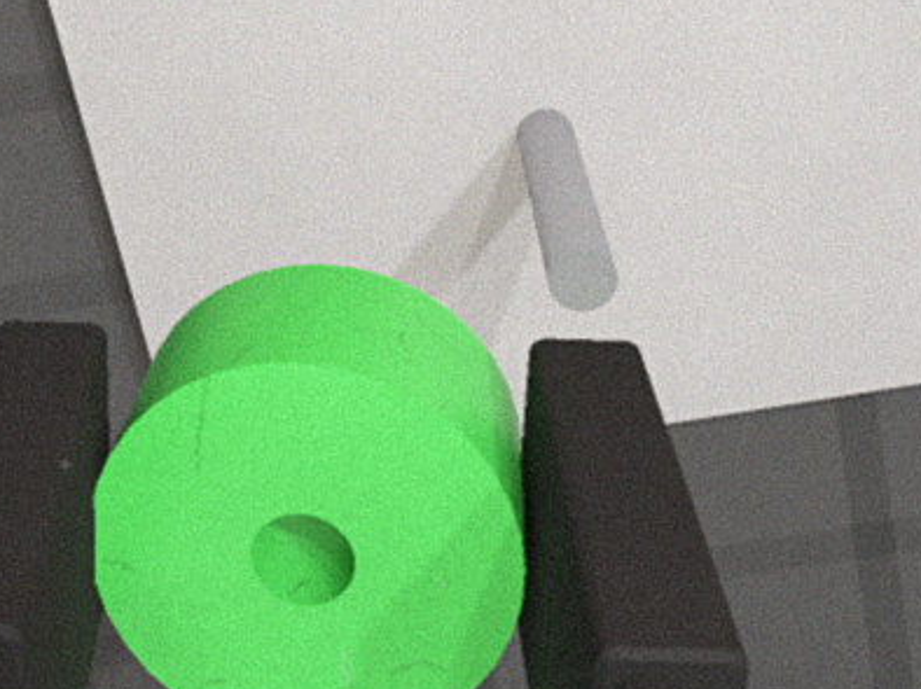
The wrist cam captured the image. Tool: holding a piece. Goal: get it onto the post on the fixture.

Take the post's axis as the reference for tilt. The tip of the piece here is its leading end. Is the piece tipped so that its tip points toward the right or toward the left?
Its tip points toward the right.
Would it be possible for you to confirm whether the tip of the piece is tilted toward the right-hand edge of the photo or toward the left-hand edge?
It is tilted toward the right-hand edge.
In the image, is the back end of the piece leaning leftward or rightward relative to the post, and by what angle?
Leftward, 4°
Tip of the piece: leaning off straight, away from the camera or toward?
Away
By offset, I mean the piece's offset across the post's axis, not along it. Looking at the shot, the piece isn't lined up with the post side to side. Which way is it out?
Left
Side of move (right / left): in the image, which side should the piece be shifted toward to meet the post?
Right
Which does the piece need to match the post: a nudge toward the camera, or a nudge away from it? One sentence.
It needs a nudge away from the camera.
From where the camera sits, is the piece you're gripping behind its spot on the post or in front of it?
In front
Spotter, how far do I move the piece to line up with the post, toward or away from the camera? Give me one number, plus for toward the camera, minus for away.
-5 mm
